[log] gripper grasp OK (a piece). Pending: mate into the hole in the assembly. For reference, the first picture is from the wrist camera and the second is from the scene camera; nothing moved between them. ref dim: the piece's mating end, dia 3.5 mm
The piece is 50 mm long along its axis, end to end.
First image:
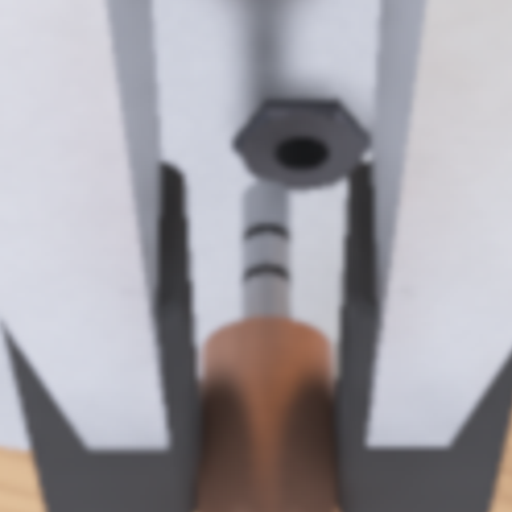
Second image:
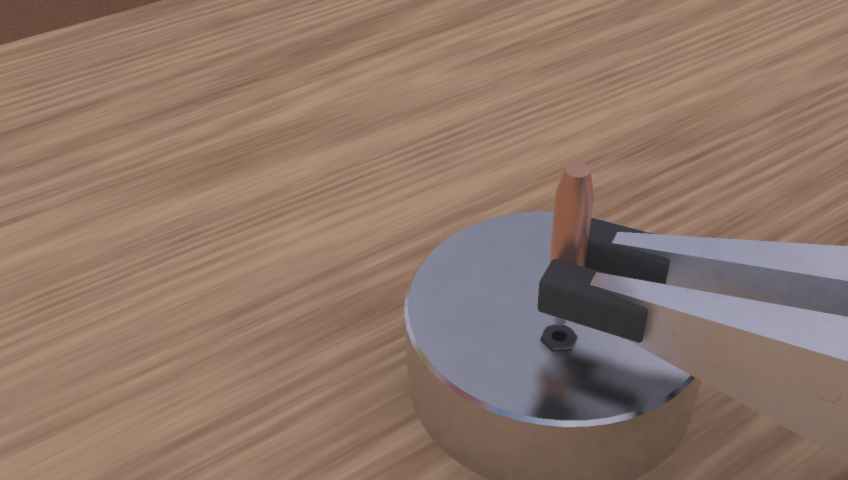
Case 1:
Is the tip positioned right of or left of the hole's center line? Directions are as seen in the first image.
left
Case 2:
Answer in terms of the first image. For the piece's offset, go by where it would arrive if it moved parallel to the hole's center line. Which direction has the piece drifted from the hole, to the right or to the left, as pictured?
It has drifted to the left.
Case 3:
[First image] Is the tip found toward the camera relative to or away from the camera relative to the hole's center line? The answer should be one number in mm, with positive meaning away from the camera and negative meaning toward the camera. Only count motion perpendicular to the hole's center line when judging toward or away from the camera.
1
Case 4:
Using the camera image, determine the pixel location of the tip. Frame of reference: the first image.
[266, 190]
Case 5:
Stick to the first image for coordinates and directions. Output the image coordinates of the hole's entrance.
[301, 153]
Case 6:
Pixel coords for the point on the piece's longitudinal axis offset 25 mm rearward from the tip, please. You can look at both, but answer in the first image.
[267, 493]
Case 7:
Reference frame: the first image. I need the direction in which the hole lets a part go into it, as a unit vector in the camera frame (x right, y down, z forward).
[0.00, -0.88, 0.48]
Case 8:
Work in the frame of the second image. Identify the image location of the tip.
[559, 322]
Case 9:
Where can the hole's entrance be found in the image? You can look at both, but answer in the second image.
[559, 336]
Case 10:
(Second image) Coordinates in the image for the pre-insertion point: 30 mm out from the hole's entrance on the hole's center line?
[568, 251]
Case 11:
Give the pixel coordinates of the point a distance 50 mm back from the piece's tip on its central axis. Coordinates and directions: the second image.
[577, 171]
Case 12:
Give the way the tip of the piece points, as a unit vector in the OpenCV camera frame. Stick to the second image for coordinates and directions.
[0.02, 0.76, 0.64]
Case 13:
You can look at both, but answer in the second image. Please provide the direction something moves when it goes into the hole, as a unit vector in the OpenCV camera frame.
[0.03, 0.77, 0.64]
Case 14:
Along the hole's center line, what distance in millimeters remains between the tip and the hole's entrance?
3 mm
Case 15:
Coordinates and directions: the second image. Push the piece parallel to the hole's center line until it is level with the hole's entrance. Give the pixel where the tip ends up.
[558, 328]
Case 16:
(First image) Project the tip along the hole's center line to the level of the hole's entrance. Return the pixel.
[266, 162]
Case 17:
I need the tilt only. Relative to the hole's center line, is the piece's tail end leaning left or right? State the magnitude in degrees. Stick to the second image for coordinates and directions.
right, 1°
